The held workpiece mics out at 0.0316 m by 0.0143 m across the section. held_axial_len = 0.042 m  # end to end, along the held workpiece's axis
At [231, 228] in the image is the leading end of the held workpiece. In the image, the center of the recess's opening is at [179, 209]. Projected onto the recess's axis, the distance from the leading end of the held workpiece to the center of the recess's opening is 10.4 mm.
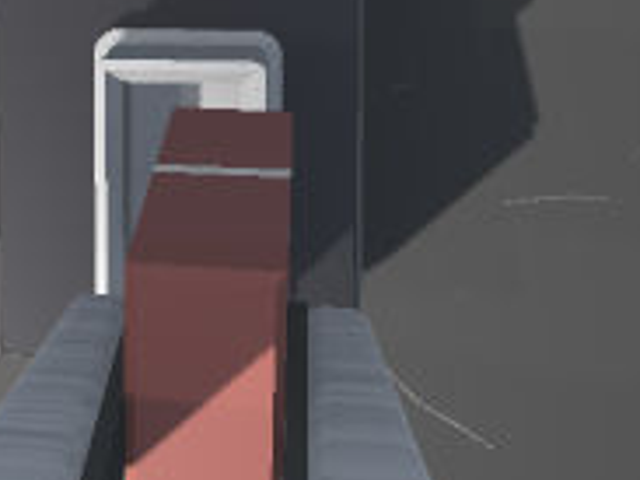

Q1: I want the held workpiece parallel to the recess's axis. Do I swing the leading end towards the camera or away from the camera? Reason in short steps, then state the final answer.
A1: Leading end at [231, 228]
30 mm back along its center line: [213, 361]
If it were straight, that would be at [214, 329]
The difference has a component of 31.6 px away from the camera
At about 9.7 px/mm, that's 31.6 / 9.7 = 3.3 mm
Its back end leans asin(3.3 / 30) = 6° that way, so its leading end points towards the camera
Answer: Away
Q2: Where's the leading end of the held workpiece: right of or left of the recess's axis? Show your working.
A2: Leading end at [231, 228], recess at [179, 209]
Gap along the axis ≈ 10.4 mm
Pushed straight in, it lands at [235, 202]
Its miss has a component of 52.7 px right
Scale that way ≈ 7.62 px/mm
Offset = 52.7 / 7.62 = 6.9 mm
Answer: Right
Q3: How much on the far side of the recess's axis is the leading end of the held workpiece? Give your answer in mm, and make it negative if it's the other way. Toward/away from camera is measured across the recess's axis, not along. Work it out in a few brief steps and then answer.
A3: Leading end at [231, 228], recess at [179, 209]
Gap along the axis ≈ 10.4 mm
Pushed straight in, it lands at [235, 202]
Its miss has a component of 20.4 px towards the camera
Scale that way ≈ 7.37 px/mm
Offset = 20.4 / 7.37 = 2.8 mm
Answer: -2.8
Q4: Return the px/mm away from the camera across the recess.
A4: 7.3
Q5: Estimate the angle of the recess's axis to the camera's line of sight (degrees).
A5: 19°
